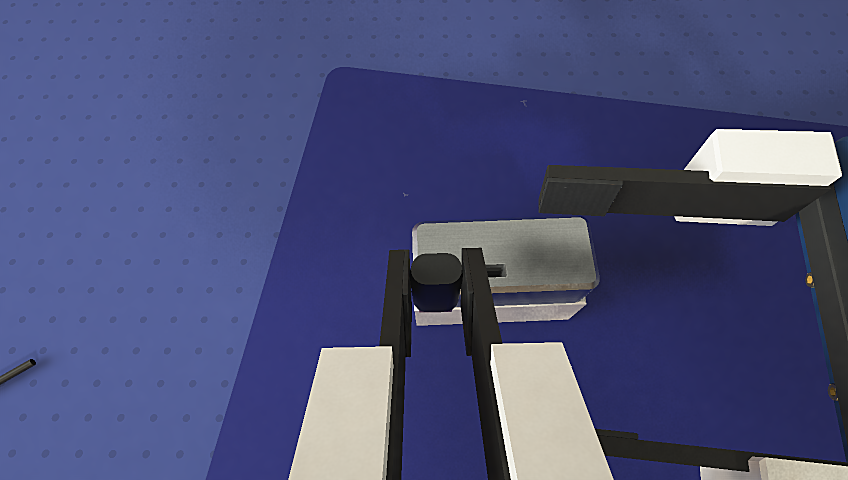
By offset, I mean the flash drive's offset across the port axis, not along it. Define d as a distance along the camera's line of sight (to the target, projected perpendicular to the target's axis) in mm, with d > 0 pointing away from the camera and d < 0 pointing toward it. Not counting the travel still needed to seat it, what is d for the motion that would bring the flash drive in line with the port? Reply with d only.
18.5

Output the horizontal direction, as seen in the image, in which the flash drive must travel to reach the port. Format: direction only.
right
